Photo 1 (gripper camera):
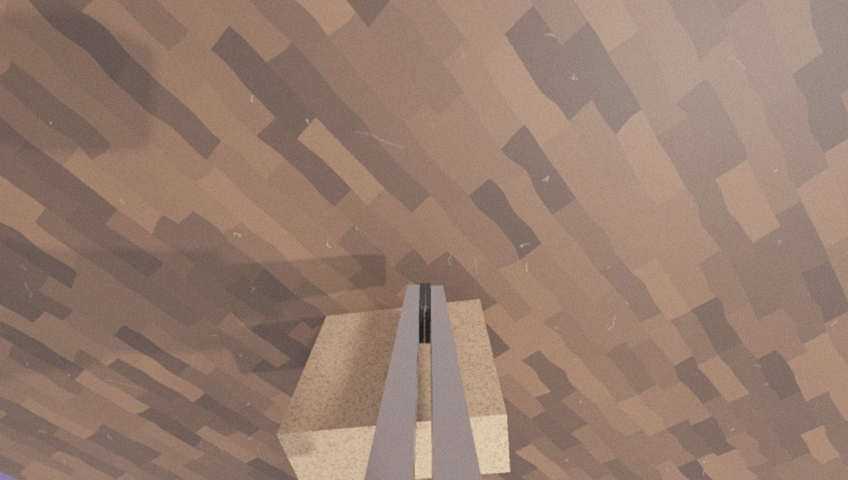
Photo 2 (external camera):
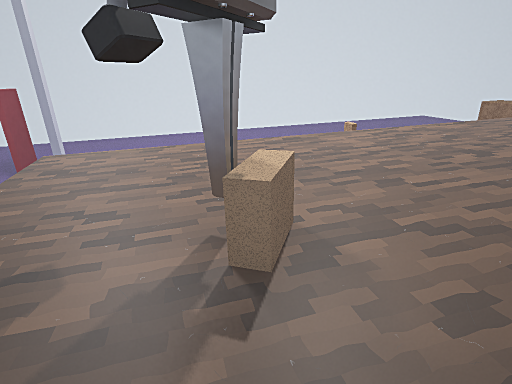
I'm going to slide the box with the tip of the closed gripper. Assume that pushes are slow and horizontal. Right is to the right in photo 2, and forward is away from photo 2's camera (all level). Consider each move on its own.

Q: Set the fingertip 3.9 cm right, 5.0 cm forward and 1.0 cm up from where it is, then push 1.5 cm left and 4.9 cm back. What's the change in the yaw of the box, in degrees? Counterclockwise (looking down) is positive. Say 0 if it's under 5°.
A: 6

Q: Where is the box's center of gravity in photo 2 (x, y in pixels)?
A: (264, 203)

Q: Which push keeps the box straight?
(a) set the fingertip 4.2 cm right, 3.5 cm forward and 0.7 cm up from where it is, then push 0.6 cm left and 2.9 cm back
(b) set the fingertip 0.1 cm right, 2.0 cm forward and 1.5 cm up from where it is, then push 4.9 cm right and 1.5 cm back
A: (a)

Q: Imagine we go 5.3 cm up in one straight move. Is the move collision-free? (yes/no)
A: yes
